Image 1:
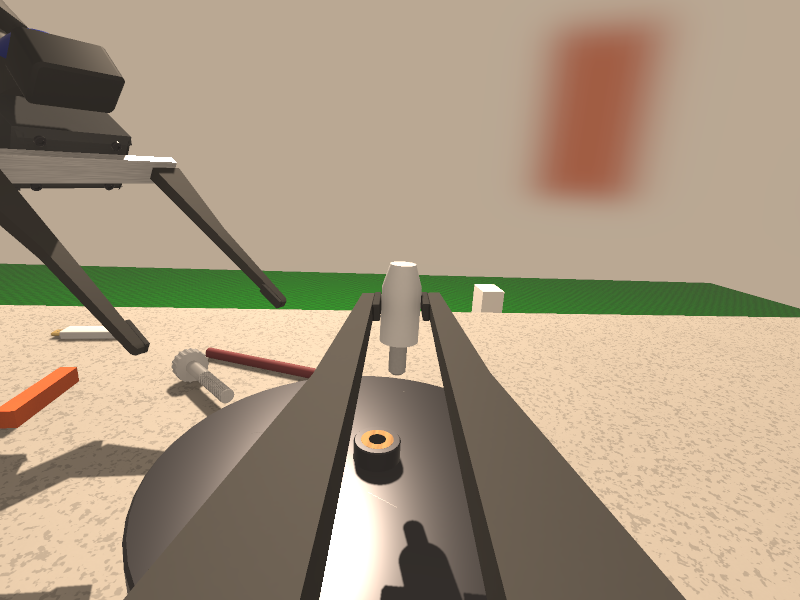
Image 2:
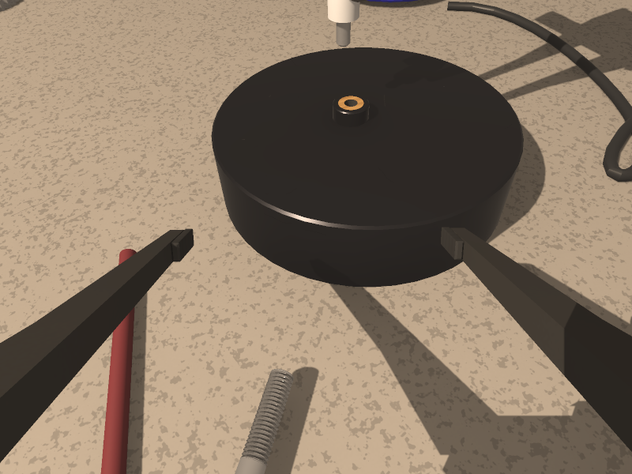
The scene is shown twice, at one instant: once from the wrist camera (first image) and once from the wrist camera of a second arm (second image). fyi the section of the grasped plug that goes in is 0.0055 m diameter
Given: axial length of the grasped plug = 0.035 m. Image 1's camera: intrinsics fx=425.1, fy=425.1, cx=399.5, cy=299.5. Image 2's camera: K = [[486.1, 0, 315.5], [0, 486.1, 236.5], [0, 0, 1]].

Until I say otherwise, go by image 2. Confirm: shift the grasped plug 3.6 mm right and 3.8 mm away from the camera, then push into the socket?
Not yet. That move goes the wrong way. Shift the grasped plug 3.6 mm right and 3.8 mm towards the camera. Then slide it straight in.
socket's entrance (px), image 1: [377, 439]
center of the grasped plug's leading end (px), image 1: [396, 372]
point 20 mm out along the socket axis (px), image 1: [379, 384]
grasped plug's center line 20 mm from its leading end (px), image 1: [400, 312]
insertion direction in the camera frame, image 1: [-0.05, 0.96, 0.27]
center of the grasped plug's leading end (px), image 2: [343, 44]
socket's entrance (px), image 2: [350, 103]
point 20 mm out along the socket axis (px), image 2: [352, 58]
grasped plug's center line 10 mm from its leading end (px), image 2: [343, 18]
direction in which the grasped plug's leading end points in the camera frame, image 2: [0.03, 0.68, 0.73]
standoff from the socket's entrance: 23.7 mm
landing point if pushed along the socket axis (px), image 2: [342, 98]
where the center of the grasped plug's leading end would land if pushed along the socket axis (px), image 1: [393, 438]
